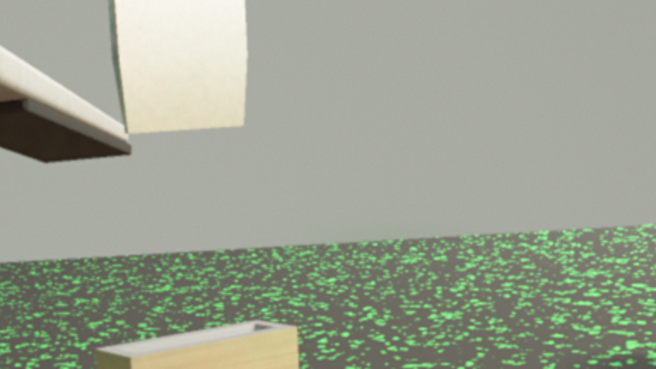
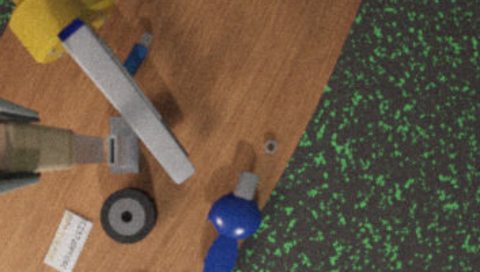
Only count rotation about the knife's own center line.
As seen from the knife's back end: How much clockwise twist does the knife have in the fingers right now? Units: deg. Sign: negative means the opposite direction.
0

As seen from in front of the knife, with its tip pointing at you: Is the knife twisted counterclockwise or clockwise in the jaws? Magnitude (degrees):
0 deg
